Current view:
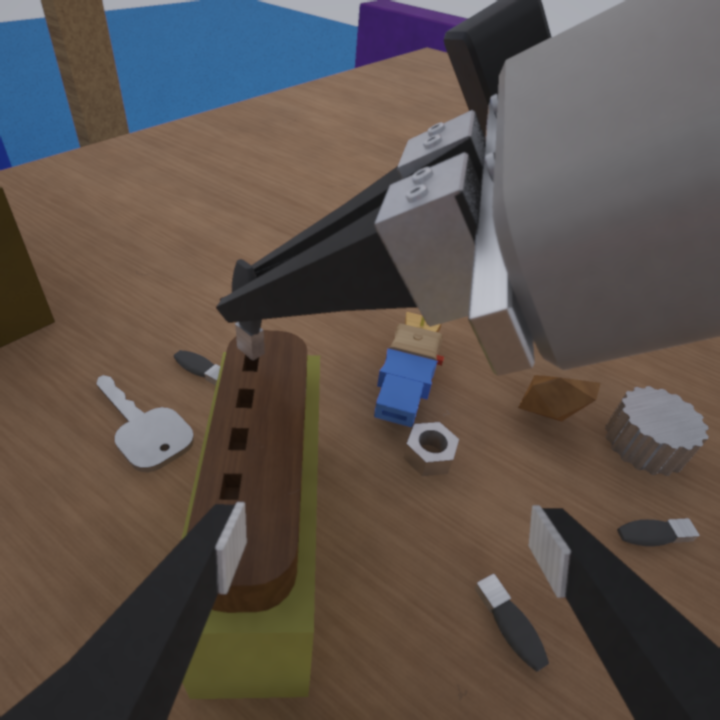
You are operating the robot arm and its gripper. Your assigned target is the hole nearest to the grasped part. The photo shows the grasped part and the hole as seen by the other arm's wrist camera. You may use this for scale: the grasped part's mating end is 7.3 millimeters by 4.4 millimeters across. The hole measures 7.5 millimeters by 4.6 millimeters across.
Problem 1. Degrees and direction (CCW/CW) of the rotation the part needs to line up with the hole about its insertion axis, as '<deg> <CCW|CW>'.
44 CW
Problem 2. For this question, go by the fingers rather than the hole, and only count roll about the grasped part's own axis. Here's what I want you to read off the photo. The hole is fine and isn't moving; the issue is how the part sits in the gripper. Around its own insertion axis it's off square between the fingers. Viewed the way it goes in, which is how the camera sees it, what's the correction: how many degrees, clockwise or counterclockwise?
32 degrees counterclockwise
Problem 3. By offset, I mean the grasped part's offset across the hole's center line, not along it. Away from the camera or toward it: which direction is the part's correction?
Away from the camera.
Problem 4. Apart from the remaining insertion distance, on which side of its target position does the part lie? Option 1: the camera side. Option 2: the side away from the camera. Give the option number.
1
